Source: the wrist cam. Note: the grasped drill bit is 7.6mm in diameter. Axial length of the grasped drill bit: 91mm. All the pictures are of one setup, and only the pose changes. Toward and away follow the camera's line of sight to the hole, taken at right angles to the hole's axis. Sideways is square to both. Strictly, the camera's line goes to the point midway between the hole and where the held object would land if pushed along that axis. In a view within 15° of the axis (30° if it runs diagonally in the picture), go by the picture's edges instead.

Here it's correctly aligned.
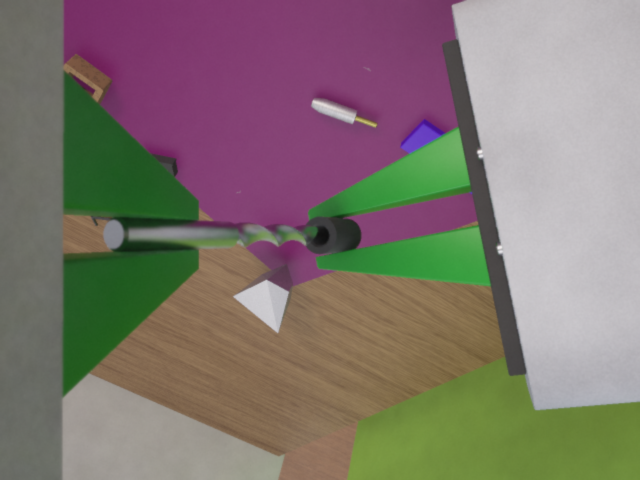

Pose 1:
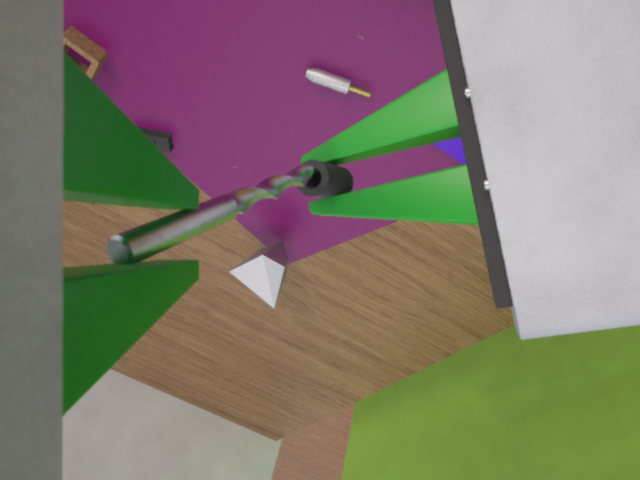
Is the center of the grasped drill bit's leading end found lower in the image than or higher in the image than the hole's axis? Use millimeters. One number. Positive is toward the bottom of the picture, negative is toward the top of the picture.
-1.1
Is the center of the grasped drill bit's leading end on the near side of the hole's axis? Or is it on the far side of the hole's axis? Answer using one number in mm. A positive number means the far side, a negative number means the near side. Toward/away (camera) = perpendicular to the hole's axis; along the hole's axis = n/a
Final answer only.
-4.8
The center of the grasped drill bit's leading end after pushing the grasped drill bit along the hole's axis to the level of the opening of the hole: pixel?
[322, 177]

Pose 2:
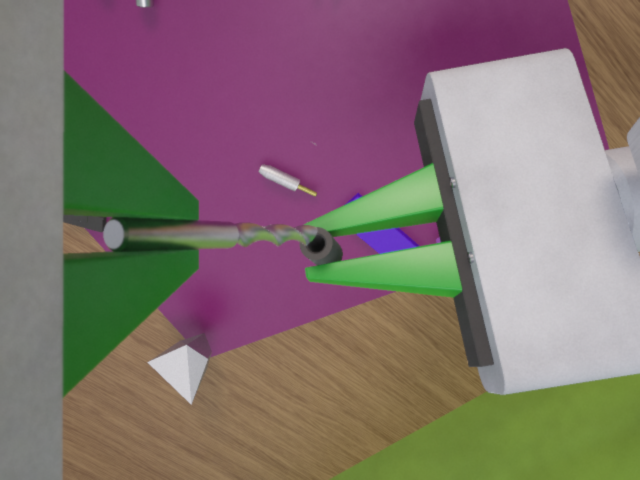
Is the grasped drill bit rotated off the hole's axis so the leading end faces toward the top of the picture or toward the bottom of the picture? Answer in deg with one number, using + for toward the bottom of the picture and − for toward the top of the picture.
-12
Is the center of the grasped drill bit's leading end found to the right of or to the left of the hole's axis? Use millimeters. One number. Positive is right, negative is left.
+5.0
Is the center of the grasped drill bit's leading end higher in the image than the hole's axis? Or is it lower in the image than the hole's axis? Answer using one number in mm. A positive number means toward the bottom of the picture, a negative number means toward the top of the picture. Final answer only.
+3.6
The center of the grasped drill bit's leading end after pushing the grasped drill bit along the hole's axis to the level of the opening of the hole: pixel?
[327, 251]

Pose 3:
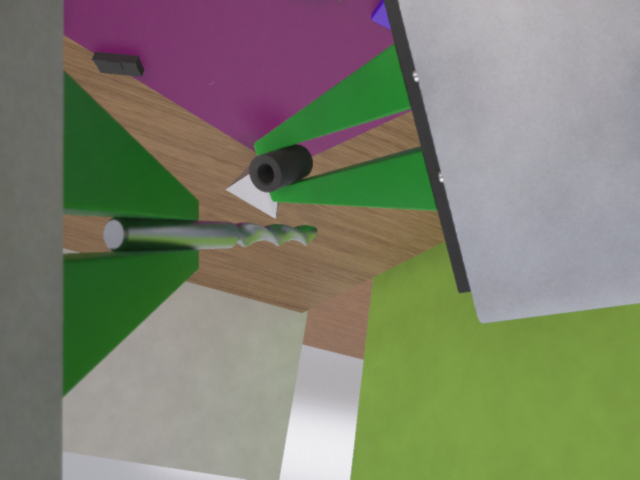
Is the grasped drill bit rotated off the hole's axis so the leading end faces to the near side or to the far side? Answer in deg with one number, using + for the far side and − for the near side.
+8
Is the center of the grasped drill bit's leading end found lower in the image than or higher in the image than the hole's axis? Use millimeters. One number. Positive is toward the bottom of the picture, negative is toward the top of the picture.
+28.2
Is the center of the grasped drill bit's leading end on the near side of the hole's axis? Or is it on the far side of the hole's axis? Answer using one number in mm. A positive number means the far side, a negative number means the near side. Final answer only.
-7.5
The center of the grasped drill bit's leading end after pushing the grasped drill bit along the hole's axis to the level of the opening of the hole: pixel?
[313, 233]

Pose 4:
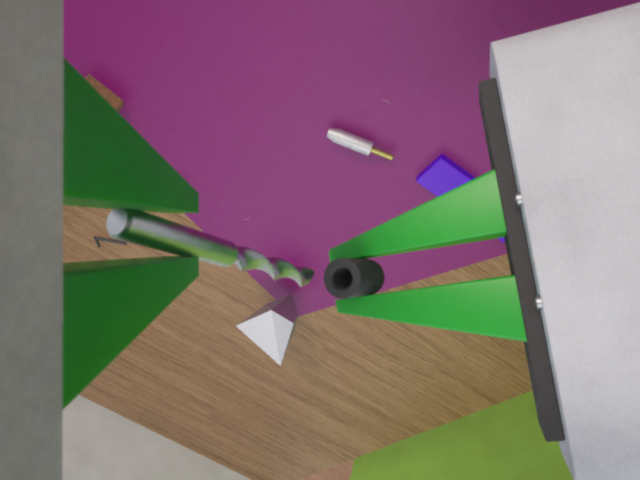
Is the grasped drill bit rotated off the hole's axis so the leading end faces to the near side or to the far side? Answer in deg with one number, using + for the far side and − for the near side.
+1
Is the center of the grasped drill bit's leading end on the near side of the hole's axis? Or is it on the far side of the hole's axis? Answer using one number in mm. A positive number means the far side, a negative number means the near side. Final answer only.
+13.8
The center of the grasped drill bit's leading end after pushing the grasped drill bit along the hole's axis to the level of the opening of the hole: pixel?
[307, 278]

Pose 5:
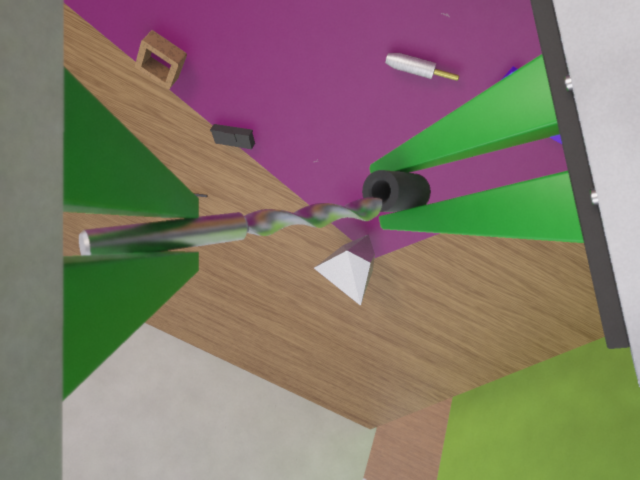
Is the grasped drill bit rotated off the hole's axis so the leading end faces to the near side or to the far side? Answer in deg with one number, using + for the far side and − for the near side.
-16
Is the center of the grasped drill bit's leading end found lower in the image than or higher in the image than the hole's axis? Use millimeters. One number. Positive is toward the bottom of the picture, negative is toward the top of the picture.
+5.8
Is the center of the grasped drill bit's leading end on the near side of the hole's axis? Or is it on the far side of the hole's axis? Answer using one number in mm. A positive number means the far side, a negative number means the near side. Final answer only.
-3.8
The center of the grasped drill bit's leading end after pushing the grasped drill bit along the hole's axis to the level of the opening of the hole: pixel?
[389, 207]

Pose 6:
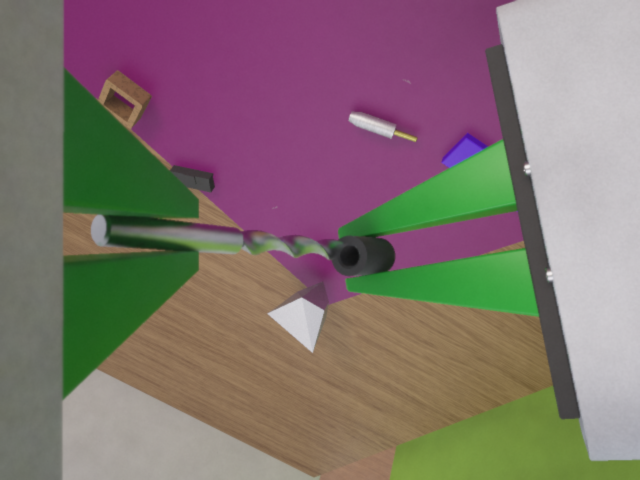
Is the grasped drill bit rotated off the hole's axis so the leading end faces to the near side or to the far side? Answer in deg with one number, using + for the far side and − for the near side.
-5
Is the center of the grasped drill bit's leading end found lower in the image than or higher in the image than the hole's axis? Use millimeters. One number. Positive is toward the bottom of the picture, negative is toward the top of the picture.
-2.0
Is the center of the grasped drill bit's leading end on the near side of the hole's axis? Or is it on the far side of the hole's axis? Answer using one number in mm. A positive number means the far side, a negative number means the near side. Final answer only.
+4.0
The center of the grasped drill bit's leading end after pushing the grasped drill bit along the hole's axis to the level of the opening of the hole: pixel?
[339, 250]

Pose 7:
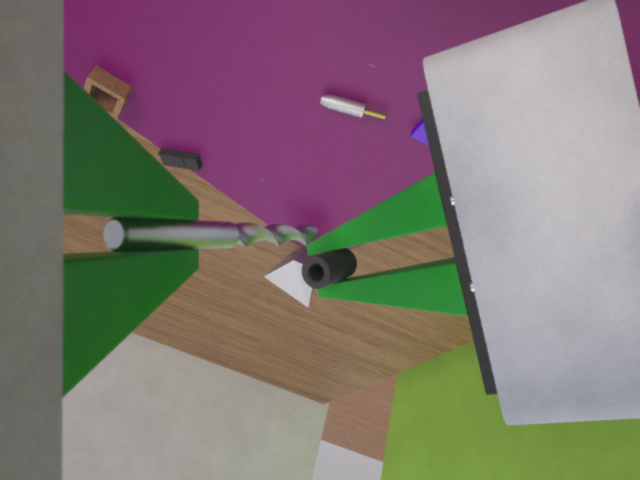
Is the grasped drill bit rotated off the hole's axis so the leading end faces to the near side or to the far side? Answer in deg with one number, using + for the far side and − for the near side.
+7
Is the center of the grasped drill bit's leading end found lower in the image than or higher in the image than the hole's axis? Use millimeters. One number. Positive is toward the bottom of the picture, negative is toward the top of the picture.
-14.8
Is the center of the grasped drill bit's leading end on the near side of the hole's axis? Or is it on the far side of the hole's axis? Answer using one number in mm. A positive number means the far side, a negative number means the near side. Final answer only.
-19.1
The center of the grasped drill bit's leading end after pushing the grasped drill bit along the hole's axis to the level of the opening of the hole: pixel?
[342, 227]
